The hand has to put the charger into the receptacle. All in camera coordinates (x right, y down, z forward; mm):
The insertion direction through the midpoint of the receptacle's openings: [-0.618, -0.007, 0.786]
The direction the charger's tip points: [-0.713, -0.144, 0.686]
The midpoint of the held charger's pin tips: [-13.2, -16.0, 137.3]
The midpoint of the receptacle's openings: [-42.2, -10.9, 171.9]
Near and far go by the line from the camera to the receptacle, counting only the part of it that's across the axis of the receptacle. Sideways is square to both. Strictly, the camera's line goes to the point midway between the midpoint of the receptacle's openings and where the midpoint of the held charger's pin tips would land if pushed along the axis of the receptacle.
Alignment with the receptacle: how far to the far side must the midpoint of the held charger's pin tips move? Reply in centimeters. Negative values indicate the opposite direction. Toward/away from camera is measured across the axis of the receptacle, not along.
-0.2

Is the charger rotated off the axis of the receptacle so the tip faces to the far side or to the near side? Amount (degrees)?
Near side, 6 degrees

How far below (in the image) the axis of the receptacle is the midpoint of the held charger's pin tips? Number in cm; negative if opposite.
-0.5

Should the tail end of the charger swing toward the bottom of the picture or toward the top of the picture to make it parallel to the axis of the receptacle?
Up
